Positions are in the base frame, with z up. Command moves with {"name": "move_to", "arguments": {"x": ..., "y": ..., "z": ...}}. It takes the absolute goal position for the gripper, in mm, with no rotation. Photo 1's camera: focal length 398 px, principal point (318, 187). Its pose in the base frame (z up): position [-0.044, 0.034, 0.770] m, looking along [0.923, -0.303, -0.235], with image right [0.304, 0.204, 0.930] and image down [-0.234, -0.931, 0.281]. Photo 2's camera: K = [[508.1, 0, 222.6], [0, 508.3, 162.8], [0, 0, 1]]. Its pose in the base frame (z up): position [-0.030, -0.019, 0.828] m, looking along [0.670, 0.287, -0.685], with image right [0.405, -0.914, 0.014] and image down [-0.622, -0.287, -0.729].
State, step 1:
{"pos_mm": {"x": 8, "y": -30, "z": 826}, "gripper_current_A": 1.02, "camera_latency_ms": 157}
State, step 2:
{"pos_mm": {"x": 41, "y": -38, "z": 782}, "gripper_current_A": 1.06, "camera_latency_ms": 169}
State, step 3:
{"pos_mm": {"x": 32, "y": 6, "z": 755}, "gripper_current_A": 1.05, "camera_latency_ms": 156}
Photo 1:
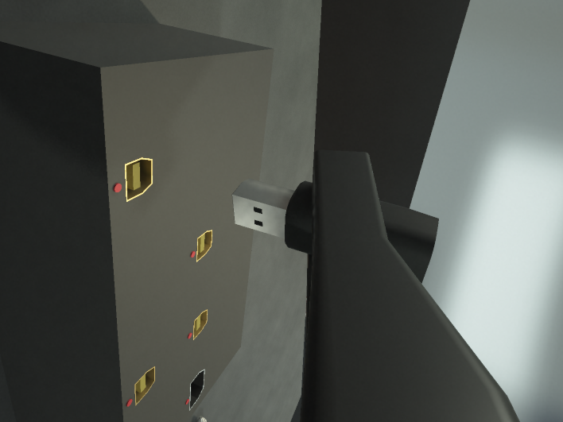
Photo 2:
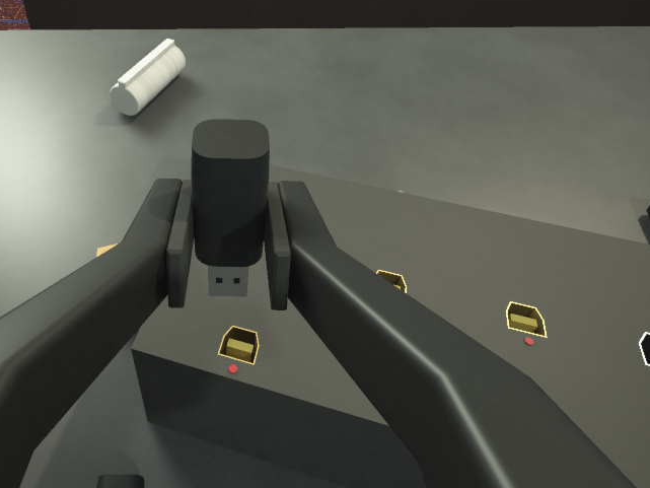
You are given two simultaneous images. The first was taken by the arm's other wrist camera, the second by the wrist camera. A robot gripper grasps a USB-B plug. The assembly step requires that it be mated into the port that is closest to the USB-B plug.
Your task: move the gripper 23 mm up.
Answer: {"name": "move_to", "arguments": {"x": 32, "y": 6, "z": 778}}
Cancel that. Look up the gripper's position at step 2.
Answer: {"x": 41, "y": -38, "z": 782}
